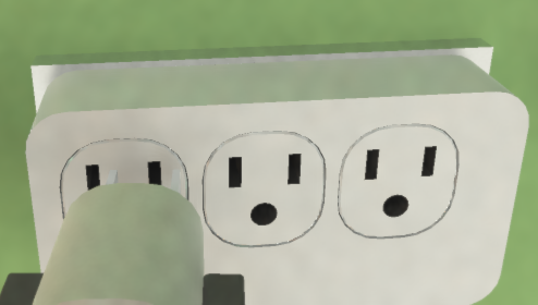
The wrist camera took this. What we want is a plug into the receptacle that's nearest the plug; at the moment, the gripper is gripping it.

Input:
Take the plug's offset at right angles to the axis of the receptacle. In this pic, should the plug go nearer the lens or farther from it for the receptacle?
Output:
Farther
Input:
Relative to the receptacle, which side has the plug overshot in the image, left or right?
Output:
Right
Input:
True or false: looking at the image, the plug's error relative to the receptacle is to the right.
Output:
True
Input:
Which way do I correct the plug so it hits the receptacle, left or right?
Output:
left
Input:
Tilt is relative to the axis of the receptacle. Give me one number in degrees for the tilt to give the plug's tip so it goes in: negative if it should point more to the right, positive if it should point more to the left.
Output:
+5.5°
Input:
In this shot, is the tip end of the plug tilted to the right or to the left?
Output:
It's tilted to the right.
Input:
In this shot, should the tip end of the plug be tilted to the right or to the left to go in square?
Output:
It should be tilted to the left.
